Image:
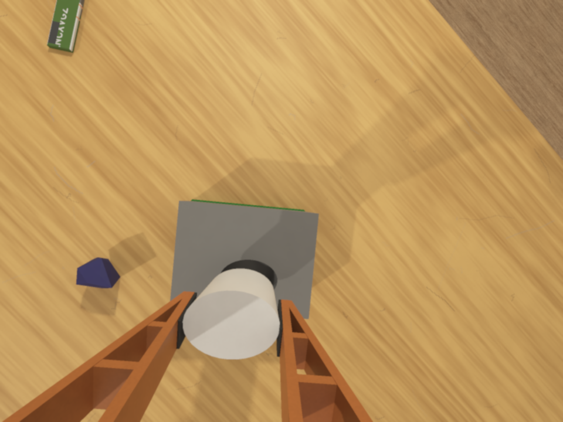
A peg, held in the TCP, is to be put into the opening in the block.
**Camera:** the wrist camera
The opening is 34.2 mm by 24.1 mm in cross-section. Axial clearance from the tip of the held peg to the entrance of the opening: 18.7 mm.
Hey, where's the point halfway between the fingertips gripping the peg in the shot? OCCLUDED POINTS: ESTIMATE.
[237, 307]
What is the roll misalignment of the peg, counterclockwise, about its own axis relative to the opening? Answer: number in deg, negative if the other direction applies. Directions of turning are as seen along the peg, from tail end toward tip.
0
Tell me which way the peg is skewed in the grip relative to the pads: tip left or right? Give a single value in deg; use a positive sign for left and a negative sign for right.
1
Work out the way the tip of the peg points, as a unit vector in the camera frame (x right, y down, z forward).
[-0.06, 0.05, 1.00]
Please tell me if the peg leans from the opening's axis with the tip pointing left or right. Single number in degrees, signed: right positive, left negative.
4
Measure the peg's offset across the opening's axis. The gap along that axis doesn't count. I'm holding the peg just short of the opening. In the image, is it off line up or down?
down
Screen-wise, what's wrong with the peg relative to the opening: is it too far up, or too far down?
It's too far down on the screen.
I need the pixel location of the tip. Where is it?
[241, 291]
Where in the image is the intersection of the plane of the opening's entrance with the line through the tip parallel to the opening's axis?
[241, 282]
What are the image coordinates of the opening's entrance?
[248, 280]
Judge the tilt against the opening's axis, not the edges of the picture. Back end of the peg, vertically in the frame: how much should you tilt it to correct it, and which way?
4°, down
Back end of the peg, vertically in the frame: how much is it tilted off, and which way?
4°, up
